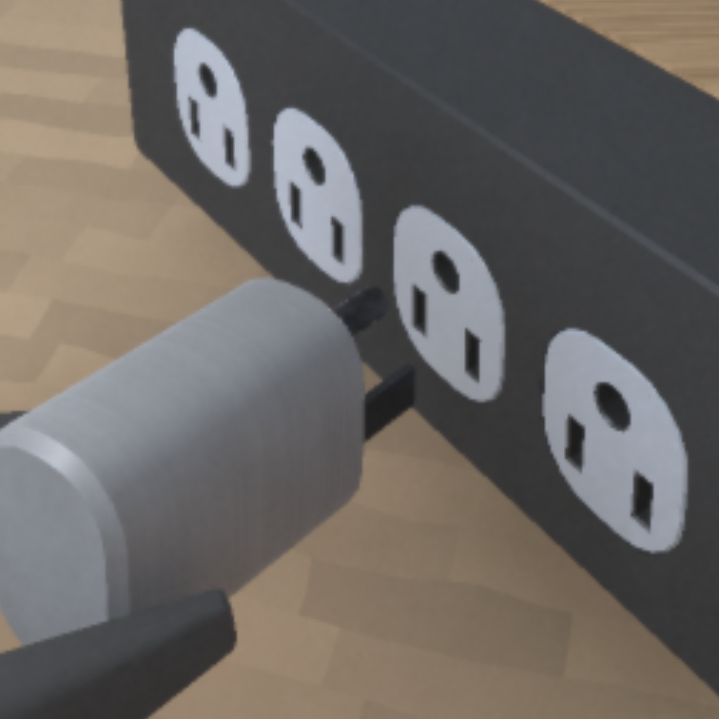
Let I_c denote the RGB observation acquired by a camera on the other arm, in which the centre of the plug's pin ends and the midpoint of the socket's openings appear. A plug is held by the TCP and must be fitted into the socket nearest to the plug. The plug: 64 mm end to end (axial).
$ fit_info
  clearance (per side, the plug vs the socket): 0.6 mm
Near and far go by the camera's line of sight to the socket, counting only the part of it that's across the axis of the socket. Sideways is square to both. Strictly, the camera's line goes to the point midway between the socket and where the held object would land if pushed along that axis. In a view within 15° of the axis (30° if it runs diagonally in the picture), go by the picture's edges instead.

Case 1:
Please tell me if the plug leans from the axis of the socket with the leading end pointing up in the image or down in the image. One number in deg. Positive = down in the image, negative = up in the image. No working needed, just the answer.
-8

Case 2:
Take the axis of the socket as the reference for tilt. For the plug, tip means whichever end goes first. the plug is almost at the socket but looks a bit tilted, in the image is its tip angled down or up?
its tip is angled up.

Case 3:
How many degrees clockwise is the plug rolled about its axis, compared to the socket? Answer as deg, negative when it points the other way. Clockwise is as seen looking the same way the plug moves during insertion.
-3

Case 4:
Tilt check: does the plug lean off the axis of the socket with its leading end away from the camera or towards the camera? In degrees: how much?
18° away

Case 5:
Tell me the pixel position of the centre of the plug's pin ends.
(376, 335)

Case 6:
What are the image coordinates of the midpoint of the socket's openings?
(445, 304)

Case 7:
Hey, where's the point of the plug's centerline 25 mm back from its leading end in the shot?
(264, 414)

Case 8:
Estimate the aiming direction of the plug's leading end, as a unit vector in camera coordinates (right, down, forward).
[0.65, -0.26, 0.71]

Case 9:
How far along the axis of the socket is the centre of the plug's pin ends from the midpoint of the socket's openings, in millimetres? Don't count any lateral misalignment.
12.3 mm

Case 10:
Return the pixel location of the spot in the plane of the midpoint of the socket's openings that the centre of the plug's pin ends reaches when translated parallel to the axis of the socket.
(445, 305)

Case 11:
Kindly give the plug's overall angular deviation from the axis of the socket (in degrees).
19
